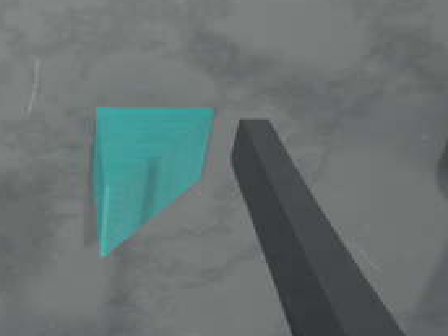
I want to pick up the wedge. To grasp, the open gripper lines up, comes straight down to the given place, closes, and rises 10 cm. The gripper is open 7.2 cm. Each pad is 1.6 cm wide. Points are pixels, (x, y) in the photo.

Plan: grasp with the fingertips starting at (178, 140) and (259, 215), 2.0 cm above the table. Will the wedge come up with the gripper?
No
